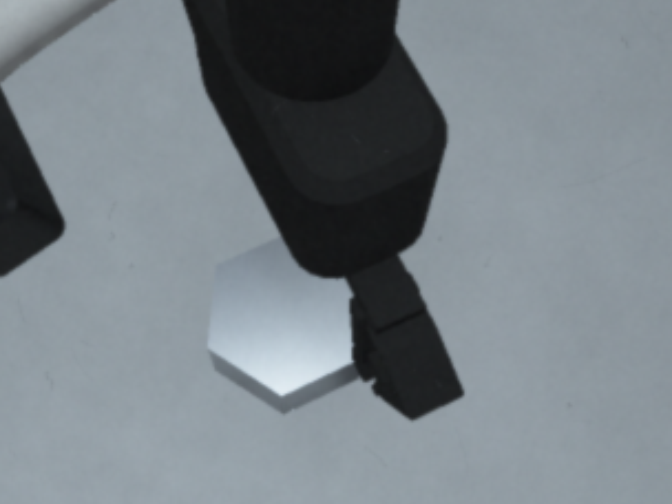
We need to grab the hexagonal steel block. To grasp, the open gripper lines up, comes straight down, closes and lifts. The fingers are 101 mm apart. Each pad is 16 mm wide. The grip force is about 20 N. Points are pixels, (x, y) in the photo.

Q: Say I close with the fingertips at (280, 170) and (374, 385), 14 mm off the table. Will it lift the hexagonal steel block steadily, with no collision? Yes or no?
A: No
